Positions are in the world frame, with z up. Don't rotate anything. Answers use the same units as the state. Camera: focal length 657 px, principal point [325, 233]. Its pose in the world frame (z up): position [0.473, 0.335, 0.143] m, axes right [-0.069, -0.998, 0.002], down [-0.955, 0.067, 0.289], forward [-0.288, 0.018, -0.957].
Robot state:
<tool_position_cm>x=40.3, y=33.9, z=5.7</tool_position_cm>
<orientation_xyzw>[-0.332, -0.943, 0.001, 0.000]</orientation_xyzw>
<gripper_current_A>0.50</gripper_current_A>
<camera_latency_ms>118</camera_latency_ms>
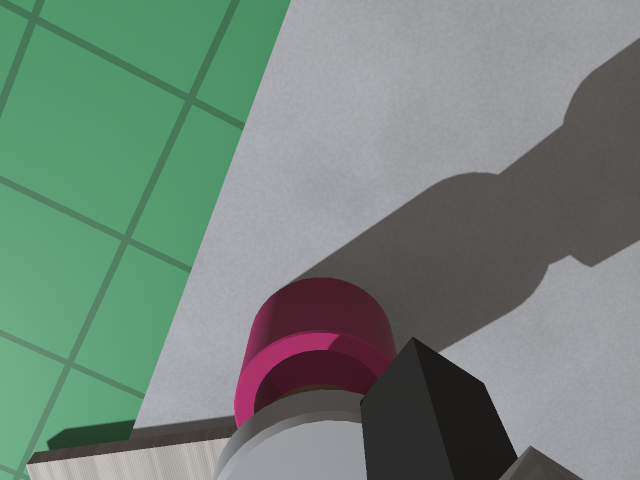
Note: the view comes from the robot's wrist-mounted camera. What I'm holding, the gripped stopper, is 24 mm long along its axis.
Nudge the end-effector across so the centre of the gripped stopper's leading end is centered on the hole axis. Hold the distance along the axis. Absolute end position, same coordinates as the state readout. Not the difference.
x=40.4, y=33.8, z=5.7

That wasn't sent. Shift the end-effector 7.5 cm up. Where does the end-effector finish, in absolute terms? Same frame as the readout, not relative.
x=40.3, y=33.9, z=13.2

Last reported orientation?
[-0.332, -0.943, 0.001, 0.000]
